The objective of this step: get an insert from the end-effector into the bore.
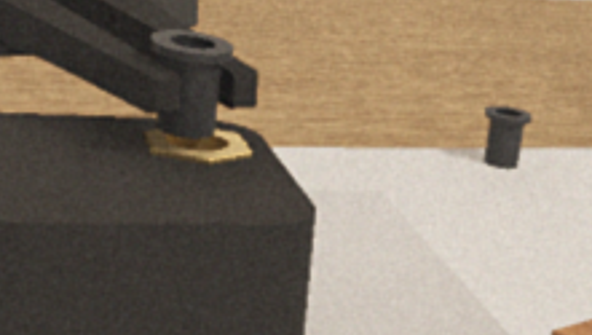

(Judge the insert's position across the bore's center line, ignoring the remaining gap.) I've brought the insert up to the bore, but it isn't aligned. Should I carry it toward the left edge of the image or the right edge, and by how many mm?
The right edge, 3 mm

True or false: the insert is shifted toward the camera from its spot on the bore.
True

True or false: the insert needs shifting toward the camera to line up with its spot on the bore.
False
